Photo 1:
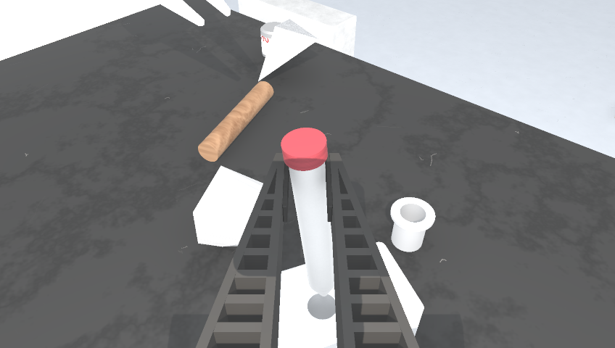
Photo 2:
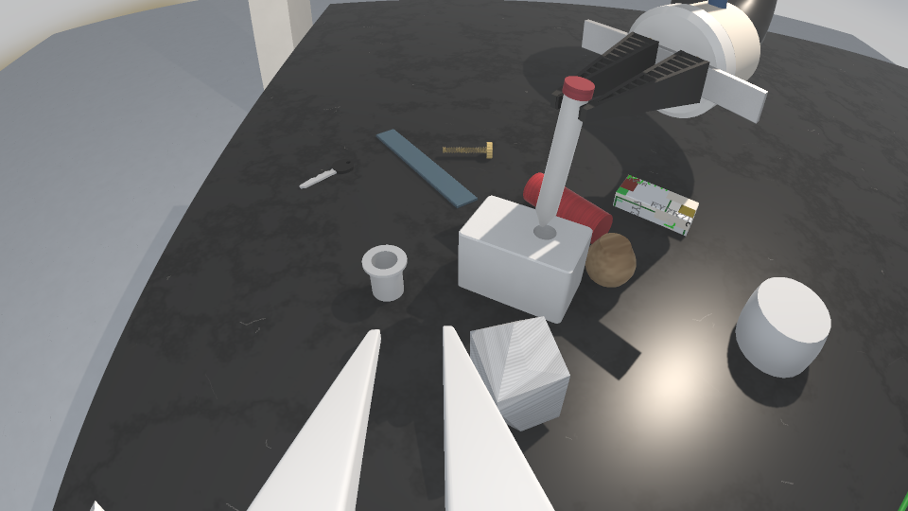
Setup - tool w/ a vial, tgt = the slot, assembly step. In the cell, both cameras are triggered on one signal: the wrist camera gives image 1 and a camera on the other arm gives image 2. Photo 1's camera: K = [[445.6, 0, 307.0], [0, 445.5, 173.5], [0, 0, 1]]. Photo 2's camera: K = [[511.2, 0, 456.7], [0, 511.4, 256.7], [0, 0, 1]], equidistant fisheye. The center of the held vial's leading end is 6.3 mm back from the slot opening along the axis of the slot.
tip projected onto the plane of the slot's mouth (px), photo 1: (323, 300)
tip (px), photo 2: (542, 225)
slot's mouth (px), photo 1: (322, 306)
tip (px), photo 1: (324, 293)

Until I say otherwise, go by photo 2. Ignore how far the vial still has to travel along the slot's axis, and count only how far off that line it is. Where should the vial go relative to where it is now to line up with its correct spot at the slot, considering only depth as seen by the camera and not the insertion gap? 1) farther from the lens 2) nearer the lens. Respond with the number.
1

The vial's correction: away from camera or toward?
Away from the camera.
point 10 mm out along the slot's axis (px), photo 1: (322, 294)
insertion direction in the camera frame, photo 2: [-0.01, 0.73, 0.68]
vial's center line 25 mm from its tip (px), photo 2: (551, 192)
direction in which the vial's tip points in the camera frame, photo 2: [-0.09, 0.69, 0.72]
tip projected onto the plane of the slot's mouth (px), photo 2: (541, 233)

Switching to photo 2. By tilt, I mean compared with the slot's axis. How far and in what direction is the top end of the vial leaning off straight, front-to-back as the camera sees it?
1.9° toward the camera

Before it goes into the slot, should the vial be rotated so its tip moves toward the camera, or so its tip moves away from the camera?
It should be rotated so its tip moves toward the camera.
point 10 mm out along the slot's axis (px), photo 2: (547, 219)
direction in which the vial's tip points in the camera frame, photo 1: [0.10, 0.72, 0.69]

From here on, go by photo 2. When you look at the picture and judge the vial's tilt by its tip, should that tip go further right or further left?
The tip should go further right.
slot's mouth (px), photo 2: (545, 232)
